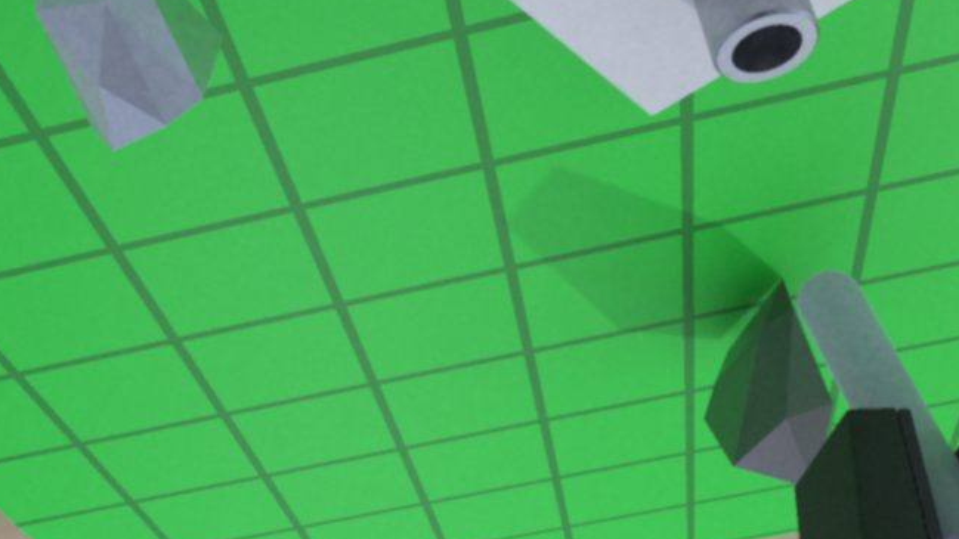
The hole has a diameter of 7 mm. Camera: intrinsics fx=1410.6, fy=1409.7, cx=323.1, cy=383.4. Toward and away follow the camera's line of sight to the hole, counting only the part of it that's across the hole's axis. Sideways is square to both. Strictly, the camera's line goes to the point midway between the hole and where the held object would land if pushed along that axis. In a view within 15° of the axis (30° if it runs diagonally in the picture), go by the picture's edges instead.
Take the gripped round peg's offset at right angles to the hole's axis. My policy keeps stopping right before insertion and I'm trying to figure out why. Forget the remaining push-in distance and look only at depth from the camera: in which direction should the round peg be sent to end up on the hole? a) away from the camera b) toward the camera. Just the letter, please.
b
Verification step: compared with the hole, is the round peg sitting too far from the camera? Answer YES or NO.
YES
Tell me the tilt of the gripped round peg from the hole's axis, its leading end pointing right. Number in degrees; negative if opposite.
-8.8
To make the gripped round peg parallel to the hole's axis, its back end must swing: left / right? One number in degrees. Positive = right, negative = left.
-8.8
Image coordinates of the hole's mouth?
(766, 49)
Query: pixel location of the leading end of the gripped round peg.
(816, 277)
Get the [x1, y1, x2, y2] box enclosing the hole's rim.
[731, 23, 802, 73]
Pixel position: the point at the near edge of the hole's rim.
(760, 28)
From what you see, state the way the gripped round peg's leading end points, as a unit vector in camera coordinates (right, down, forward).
[-0.26, -0.83, 0.50]
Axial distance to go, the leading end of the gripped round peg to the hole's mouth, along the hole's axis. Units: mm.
24 mm
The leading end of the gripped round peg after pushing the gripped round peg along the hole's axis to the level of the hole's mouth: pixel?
(752, 83)
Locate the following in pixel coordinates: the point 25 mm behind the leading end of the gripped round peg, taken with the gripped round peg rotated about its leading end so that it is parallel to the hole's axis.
(897, 521)
